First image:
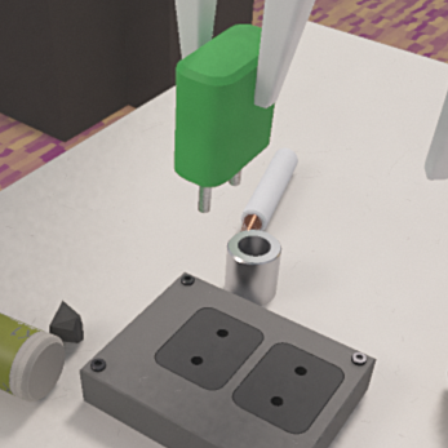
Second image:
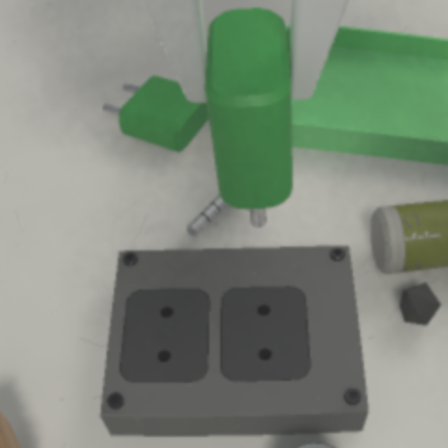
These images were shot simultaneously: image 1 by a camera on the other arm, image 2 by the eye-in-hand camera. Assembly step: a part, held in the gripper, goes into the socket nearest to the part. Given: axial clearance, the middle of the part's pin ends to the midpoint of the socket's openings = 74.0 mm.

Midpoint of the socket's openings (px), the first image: (209, 346)
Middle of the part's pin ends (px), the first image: (219, 196)
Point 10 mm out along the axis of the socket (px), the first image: (210, 329)
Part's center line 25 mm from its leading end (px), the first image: (225, 130)
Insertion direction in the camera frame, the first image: [-0.01, 0.70, 0.72]
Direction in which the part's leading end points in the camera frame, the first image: [-0.04, 0.68, 0.73]
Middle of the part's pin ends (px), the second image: (257, 196)
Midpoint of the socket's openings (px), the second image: (264, 331)
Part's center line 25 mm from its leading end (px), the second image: (253, 131)
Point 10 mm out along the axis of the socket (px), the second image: (264, 317)
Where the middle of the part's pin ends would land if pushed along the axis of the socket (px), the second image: (260, 330)
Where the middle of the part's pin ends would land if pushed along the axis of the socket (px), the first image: (212, 349)

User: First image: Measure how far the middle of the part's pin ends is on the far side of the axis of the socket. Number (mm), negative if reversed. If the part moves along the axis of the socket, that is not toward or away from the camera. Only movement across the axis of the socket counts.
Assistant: -1

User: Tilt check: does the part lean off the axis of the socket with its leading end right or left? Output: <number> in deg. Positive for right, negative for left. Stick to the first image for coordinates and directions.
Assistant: -1.7

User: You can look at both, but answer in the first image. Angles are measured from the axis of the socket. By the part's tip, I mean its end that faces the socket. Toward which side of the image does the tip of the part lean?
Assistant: Left

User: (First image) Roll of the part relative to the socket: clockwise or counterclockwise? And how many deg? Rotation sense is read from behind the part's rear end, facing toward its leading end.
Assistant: 0.1° counterclockwise

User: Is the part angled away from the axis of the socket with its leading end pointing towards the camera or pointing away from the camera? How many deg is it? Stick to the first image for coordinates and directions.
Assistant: 1.2° away

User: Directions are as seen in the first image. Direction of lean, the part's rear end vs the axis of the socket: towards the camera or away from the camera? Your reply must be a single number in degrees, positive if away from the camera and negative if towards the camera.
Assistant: -1.2

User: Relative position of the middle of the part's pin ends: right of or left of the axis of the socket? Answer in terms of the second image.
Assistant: Left

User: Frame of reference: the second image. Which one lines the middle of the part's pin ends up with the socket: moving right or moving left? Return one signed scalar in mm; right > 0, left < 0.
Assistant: 1
